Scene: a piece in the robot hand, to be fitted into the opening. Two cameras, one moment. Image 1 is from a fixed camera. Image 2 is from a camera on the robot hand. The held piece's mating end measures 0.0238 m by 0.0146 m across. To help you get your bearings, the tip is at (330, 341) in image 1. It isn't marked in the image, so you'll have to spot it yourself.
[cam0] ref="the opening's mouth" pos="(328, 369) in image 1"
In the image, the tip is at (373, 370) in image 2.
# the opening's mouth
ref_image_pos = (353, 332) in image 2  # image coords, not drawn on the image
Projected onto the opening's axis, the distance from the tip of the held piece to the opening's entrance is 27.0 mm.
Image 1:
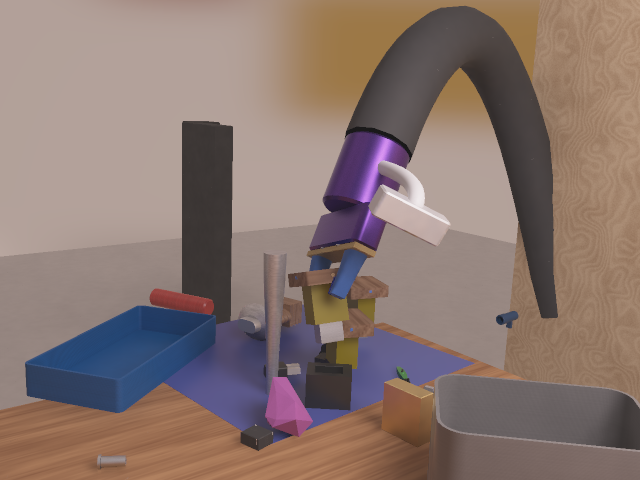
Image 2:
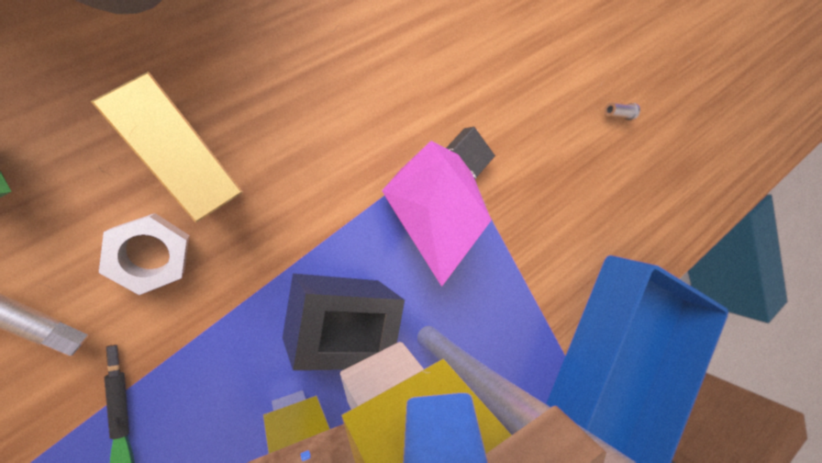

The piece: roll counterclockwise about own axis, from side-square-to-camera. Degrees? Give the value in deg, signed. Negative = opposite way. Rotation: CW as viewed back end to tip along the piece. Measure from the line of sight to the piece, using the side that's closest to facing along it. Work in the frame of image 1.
23
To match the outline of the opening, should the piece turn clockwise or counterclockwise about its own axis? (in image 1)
clockwise
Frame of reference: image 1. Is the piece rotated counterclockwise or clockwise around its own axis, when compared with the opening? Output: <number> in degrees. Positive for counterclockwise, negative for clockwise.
26
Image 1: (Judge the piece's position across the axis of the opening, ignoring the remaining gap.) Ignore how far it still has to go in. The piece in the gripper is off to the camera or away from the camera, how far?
Away from the camera, 3.2 mm.
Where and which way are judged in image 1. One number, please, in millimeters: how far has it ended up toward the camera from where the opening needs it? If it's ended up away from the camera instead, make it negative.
-3.2 mm
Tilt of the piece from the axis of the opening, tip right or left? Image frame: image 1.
right
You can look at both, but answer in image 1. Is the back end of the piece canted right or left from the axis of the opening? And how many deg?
left, 10°
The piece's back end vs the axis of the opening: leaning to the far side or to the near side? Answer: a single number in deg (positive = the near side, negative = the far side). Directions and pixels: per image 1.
-14
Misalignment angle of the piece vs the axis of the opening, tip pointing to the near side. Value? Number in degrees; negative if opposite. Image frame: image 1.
14
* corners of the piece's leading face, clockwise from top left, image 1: (316, 343), (337, 339), (343, 340), (322, 343)
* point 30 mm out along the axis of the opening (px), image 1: (330, 339)
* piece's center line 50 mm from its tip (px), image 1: (323, 289)
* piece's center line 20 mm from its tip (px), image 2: (401, 412)
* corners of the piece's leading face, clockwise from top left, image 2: (340, 371), (399, 342), (403, 368), (347, 398)
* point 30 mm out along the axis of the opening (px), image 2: (378, 365)
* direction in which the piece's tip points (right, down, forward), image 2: [-0.51, -0.39, 0.77]
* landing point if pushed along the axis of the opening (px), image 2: (352, 340)
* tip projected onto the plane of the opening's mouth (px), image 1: (328, 368)
